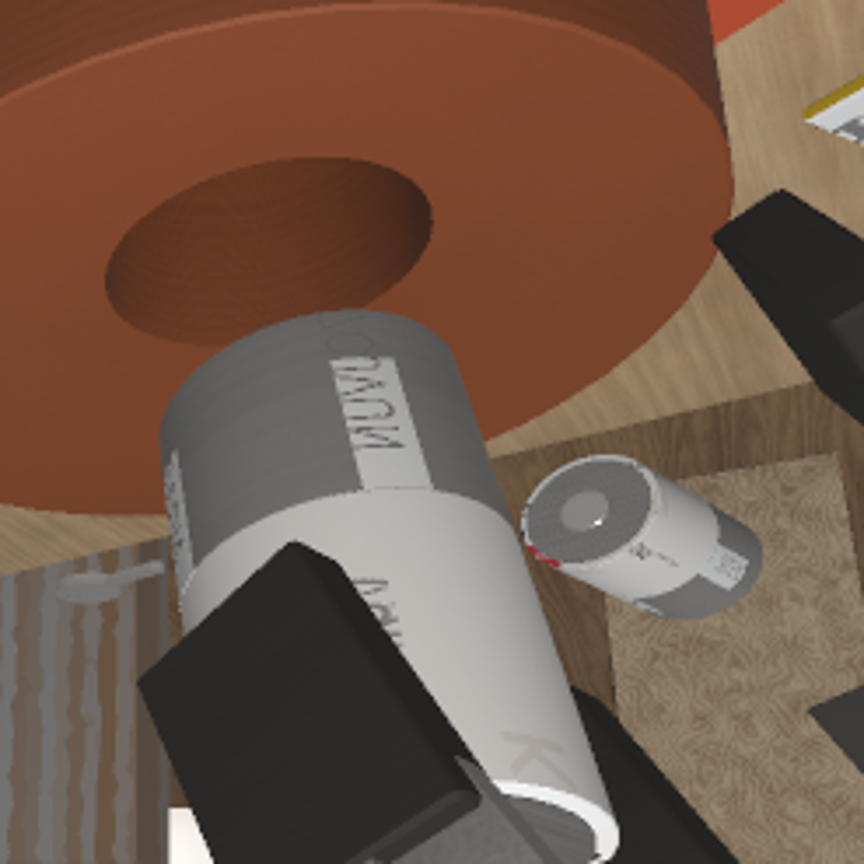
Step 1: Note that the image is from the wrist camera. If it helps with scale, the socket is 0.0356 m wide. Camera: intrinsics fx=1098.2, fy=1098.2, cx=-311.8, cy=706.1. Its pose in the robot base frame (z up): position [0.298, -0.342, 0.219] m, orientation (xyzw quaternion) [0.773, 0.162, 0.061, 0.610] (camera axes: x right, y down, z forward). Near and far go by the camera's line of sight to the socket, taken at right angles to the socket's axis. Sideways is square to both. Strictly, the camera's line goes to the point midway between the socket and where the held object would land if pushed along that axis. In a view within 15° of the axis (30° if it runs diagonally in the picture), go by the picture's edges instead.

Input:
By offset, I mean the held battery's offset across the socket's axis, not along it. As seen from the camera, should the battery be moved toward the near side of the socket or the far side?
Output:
near

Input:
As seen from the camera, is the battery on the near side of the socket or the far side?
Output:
far

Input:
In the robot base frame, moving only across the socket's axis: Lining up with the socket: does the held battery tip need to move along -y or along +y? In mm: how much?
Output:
4.0 mm +y

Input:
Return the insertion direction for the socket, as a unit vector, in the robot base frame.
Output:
[0.00, 0.00, -1.00]

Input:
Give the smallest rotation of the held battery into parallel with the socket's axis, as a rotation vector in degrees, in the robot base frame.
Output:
[16, 7, 0]

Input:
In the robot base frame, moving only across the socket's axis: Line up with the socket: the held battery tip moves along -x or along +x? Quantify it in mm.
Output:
10.1 mm -x

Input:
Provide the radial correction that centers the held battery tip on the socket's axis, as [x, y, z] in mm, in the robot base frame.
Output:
[-10.1, 4.0, 0.0]

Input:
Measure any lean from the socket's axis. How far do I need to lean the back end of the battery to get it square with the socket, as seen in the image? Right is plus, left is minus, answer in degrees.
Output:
-7°

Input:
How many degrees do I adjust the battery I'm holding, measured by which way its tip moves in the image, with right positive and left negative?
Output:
7°

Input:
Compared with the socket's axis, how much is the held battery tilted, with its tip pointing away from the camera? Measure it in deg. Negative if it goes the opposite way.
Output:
16

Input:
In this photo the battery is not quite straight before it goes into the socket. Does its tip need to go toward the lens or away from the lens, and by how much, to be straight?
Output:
Toward the lens, 16°

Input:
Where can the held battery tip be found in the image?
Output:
(300, 417)

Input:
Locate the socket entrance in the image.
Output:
(259, 263)

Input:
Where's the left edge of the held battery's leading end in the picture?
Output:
(158, 447)

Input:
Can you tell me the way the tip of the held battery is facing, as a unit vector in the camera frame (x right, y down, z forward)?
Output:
[0.13, -0.85, 0.52]

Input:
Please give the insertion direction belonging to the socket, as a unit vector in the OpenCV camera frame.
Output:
[0.10, -0.96, 0.25]

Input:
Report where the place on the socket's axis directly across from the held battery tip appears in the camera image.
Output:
(262, 381)

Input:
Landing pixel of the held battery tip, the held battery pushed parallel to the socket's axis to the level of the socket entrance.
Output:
(295, 303)

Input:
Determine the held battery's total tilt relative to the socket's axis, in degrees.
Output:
17
